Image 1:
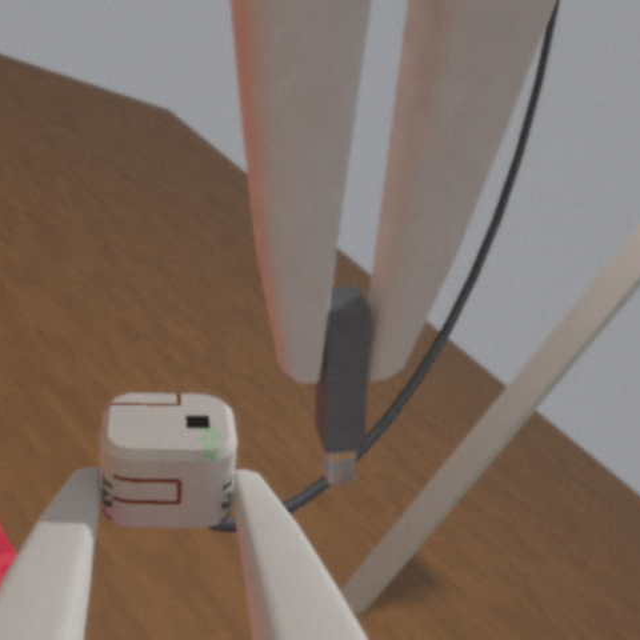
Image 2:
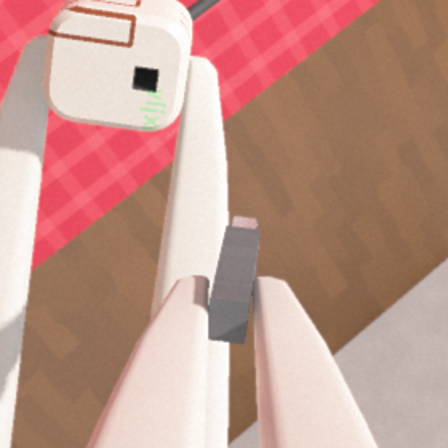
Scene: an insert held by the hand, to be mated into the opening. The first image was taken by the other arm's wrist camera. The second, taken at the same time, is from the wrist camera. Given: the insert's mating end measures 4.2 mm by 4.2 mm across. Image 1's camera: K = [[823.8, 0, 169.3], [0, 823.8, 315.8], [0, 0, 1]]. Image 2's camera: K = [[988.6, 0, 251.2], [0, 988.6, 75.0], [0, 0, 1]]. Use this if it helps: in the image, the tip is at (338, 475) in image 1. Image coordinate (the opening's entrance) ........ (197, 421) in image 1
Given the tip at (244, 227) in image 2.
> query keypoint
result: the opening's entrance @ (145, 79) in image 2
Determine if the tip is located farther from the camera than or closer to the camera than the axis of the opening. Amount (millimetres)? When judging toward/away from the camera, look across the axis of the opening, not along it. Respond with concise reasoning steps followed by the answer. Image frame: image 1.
Image 1: tip at (338, 475), opening at (197, 421)
Image 2: tip at (244, 227), opening at (145, 79)
Let g be the gap along the axis, d the offset away from image 1's camera, and s the offset to the right in image 1
s ≈ 24.4 mm
In image 1 it looks -7.1 mm out along the axis: 0.84 g + 0.54 d - 0.05 s = -7.1
In image 2 it looks 21.5 mm out along the axis: 0.33 g - 0.94 d + 0.07 s = 21.5
Solving: g = 5.3 mm, d = -19.2 mm
Final answer: 19.2 mm closer
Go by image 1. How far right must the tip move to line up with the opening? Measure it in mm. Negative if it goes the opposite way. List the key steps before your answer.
Tip at (338, 475), opening at (197, 421)
Gap along the axis ≈ 5.5 mm
Pushed straight in, it lands at (334, 503)
Its miss has a component of 143.0 px right
Scale that way ≈ 5.87 px/mm
Offset = 143.0 / 5.87 = 24.4 mm
Final answer: -24.4
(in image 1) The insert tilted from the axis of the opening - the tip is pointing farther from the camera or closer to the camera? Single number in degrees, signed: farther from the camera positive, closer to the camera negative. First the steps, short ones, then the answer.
If it were straight, the insert would be seen about 54° from end-on
It's seen about 53° from end-on
Its back end leans 54 - 53 = 1° closer to the camera, so its tip points farther from the camera
Final answer: 1
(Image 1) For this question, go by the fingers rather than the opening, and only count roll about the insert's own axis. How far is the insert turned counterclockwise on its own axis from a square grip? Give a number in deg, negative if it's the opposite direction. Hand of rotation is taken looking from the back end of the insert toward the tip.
-4
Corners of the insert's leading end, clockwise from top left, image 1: (322, 468), (348, 466), (355, 482), (328, 485)
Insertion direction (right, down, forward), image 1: [-0.03, 0.90, 0.44]
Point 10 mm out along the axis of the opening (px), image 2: (140, 99)
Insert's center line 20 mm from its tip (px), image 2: (234, 284)
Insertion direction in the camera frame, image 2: [-0.03, -0.32, 0.95]
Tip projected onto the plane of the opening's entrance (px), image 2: (243, 213)
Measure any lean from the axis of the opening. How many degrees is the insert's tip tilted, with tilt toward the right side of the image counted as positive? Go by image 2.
6°
